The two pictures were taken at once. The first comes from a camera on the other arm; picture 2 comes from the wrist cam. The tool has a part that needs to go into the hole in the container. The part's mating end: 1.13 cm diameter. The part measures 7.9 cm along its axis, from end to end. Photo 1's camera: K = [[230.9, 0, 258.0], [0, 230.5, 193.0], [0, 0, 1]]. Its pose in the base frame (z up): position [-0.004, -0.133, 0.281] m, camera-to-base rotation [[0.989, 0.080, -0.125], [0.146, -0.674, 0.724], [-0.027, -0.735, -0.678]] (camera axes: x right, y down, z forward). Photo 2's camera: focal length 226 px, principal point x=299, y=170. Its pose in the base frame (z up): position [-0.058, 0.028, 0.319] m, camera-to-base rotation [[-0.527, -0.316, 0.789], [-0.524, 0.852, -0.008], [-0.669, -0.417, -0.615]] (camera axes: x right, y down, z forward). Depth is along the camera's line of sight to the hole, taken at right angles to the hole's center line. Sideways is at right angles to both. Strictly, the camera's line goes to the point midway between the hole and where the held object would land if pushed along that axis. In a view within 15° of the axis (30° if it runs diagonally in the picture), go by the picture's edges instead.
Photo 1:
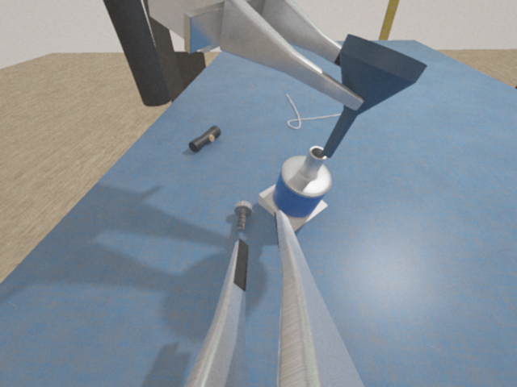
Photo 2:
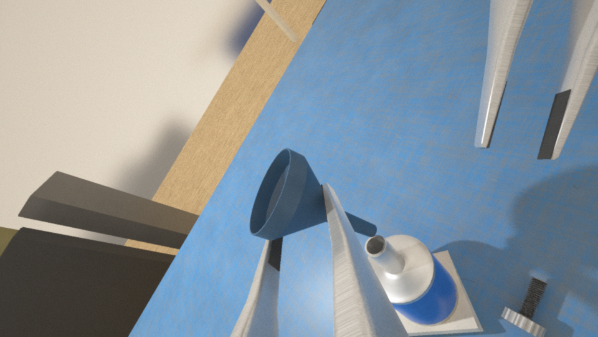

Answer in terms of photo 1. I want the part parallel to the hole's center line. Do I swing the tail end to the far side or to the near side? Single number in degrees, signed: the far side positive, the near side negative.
-19
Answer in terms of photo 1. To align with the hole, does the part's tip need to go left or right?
left
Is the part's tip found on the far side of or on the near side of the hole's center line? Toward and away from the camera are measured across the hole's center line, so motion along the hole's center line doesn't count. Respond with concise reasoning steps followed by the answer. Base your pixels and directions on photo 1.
Photo 1: tip at x=326, y=154, hole at x=318, y=152
Photo 2: tip at x=372, y=230, hole at x=374, y=245
Let g be the gap along the axis, d the offset away from photo 1's camera, and s the offset to the right in photo 1
s ≈ 6.6 mm
In photo 1 it looks 1.0 mm out along the axis: 0.77 g + 0.64 d - 0.01 s = 1.0
In photo 2 it looks -6.0 mm across the axis (down is positive): 0.97 d - 0.23 s = -6.0
Solving: g = 5.2 mm, d = -4.6 mm
So: near side
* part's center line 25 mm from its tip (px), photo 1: x=341, y=127
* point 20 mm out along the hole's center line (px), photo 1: x=327, y=134
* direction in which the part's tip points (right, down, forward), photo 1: [-0.31, 0.75, 0.59]
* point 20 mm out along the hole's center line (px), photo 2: x=358, y=230
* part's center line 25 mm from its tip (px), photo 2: x=343, y=219
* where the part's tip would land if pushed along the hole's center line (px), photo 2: x=375, y=234
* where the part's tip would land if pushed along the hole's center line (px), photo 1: x=323, y=159
